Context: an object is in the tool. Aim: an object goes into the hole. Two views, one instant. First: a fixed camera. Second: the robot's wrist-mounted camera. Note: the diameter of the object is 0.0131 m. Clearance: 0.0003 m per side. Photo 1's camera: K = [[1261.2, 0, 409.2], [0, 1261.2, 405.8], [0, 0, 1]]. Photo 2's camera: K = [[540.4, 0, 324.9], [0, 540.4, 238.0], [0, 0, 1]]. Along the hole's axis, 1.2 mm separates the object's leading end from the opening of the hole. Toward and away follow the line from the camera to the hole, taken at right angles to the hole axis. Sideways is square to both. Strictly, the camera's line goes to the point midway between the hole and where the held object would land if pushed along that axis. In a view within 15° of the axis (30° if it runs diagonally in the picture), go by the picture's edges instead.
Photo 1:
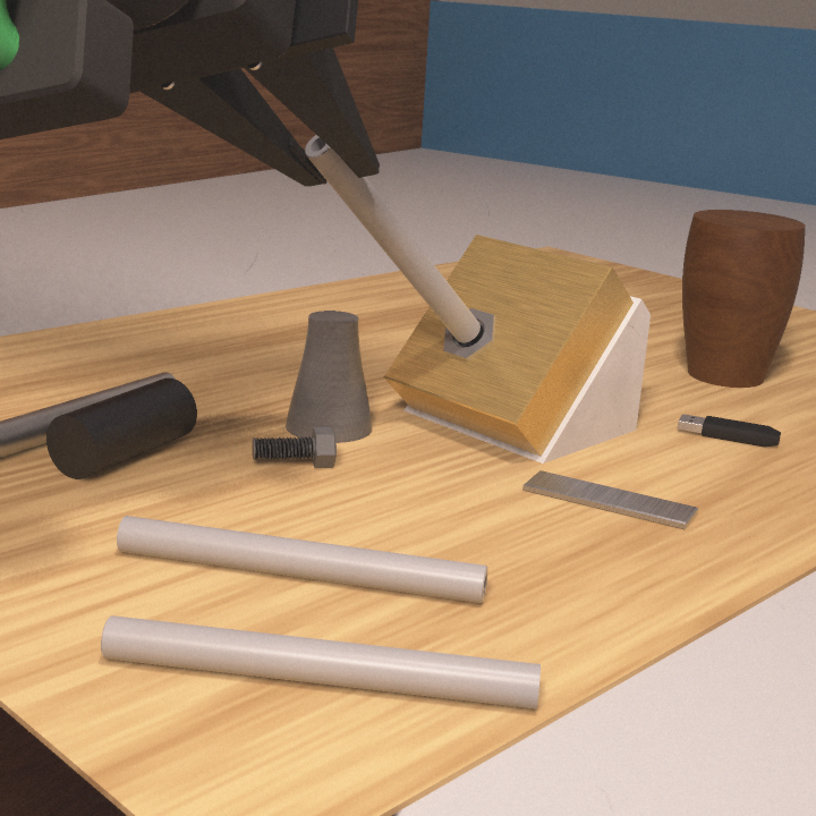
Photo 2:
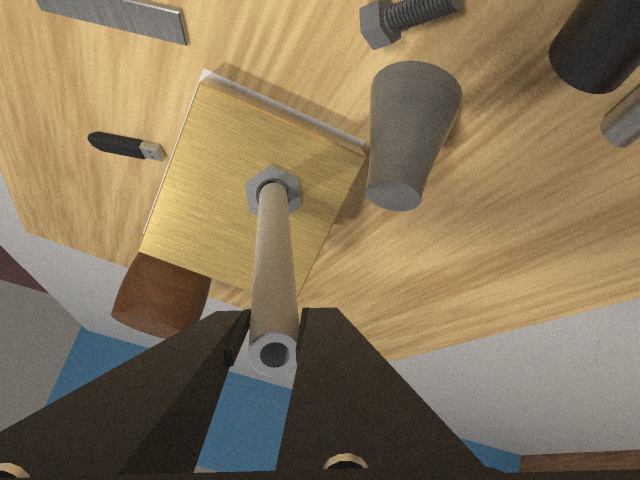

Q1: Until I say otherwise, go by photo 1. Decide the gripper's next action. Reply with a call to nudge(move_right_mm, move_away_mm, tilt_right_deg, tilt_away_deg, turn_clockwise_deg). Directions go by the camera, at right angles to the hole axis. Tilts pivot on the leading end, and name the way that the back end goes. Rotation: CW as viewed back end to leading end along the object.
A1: nudge(-0.2, -0.2, 0, 0, 0)
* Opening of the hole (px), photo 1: [468, 332]
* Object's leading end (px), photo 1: [467, 330]
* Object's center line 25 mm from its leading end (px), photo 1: [443, 300]
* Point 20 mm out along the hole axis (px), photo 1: [449, 308]
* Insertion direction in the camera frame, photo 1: [0.46, 0.51, 0.72]
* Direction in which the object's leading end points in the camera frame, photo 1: [0.47, 0.51, 0.72]
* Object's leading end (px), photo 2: [273, 196]
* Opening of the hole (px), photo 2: [273, 195]
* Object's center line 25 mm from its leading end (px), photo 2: [273, 213]
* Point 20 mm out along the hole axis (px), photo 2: [273, 208]
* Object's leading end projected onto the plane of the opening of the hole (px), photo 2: [273, 195]
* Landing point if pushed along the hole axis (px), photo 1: [468, 332]
